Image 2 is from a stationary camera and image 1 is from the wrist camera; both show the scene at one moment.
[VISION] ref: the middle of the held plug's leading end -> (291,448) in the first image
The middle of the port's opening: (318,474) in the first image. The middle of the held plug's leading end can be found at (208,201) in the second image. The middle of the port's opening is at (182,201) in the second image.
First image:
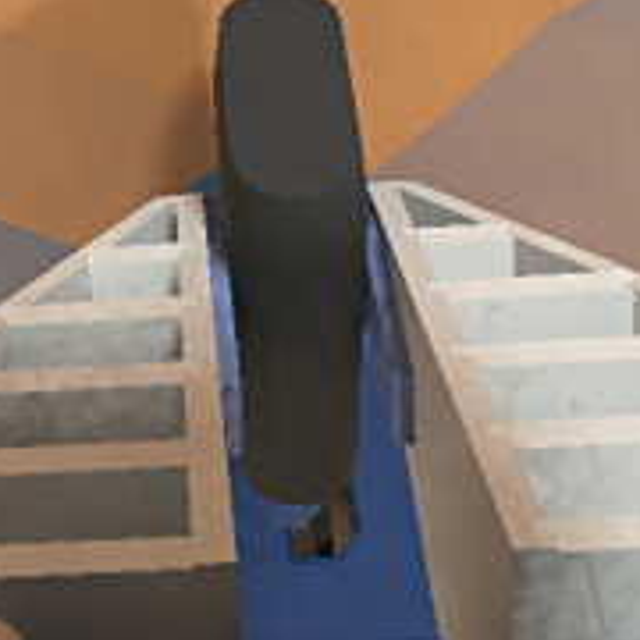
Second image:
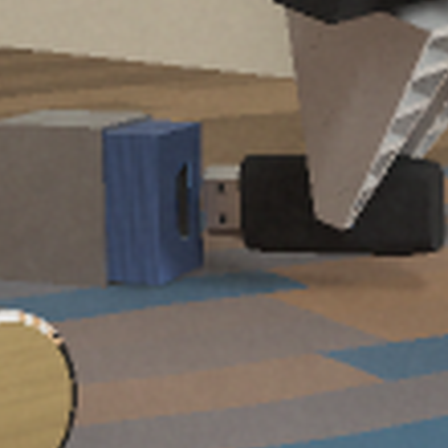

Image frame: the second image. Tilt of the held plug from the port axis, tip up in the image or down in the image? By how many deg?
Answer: down, 2 degrees

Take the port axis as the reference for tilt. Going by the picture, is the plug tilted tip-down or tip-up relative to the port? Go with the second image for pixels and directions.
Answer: tip-down

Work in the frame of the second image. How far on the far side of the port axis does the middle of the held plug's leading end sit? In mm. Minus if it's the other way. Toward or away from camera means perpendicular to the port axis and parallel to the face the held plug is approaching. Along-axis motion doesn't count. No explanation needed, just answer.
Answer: +2

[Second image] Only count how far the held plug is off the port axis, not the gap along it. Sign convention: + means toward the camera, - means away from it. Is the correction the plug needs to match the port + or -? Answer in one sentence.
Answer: The correction is +.

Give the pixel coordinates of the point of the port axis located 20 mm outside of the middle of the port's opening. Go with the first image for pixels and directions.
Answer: (311,344)

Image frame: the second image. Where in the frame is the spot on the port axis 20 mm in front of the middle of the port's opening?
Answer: (276,207)

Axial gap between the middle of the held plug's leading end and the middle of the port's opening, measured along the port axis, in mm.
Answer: 5 mm

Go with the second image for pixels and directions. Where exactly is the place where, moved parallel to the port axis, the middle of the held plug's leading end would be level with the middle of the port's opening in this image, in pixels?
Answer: (187,200)

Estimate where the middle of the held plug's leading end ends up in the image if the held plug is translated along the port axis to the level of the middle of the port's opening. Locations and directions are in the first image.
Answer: (293,476)

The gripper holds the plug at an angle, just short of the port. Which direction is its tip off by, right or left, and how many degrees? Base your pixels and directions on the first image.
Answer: Left, 2 degrees

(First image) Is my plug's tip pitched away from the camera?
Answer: Yes.

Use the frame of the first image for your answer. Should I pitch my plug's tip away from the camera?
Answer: No.
